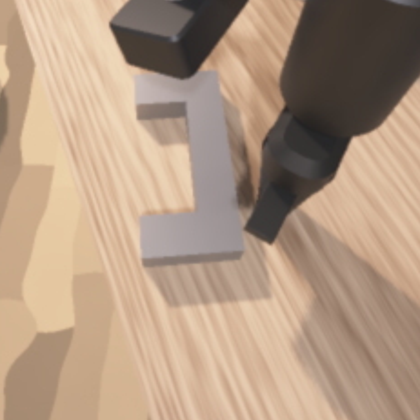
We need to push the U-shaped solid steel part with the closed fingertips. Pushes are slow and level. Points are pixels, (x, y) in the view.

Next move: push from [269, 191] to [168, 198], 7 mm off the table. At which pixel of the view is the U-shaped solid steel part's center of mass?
[193, 159]

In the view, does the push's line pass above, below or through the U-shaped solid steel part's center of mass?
Below it

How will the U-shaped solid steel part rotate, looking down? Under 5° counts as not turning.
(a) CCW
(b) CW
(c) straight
b
